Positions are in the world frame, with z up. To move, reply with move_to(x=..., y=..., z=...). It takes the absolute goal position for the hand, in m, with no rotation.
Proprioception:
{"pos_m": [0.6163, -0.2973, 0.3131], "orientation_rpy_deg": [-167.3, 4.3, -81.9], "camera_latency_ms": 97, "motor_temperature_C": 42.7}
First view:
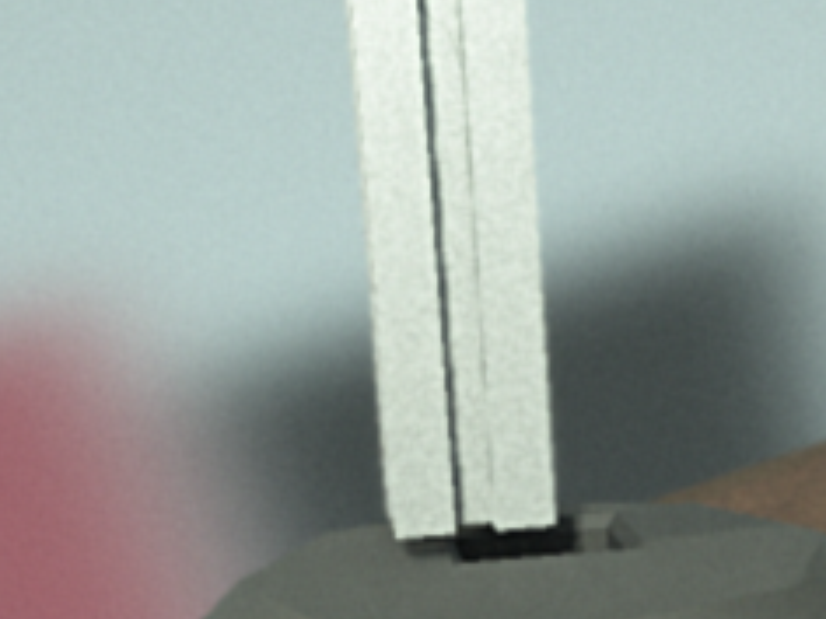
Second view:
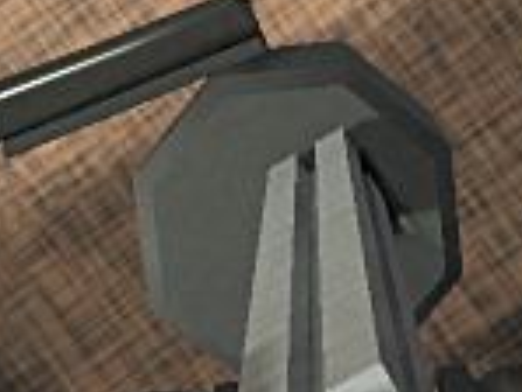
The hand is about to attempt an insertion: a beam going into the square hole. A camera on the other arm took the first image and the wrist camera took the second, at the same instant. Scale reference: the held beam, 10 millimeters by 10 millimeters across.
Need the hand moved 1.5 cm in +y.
move_to(x=0.6163, y=-0.2823, z=0.3131)
